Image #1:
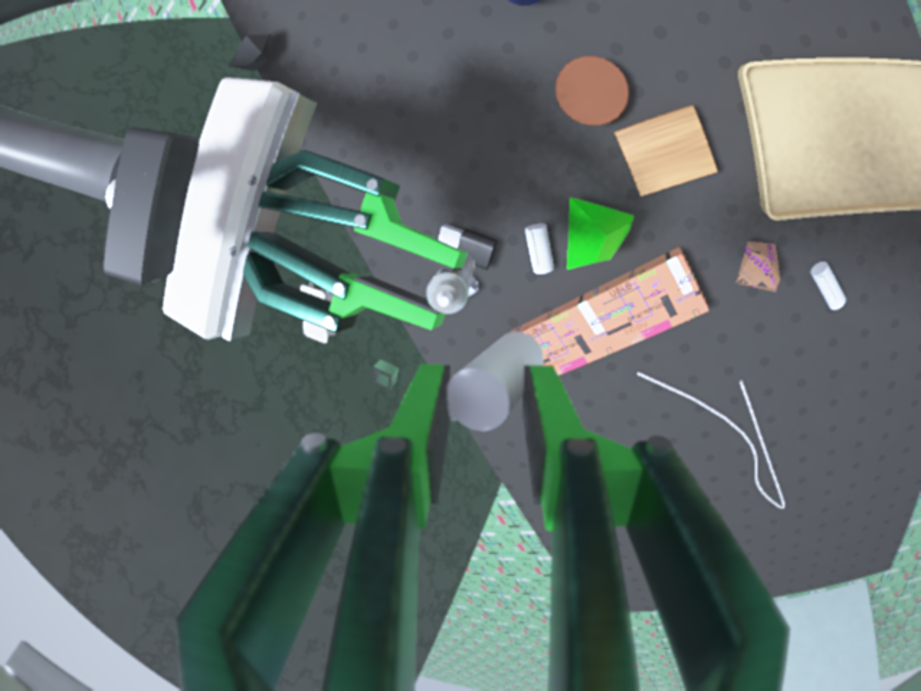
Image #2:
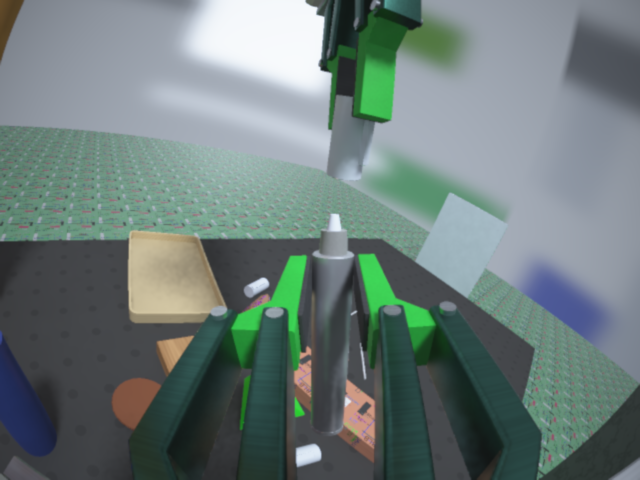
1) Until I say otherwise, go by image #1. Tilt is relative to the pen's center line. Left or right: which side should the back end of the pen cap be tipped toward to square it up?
Right
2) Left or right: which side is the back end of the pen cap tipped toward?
Left
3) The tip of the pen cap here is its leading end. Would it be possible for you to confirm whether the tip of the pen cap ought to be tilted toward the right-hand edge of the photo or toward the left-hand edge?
It ought to be tilted toward the left-hand edge.
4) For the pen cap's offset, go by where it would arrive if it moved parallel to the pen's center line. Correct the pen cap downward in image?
No
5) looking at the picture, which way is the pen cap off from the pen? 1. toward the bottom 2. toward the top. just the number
1
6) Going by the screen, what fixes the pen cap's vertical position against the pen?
Bring it higher
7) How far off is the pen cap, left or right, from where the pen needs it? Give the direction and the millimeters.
25.4 mm right
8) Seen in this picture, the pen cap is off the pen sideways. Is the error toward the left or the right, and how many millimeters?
Toward the right, 25.4 mm
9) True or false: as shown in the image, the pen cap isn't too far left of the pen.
True
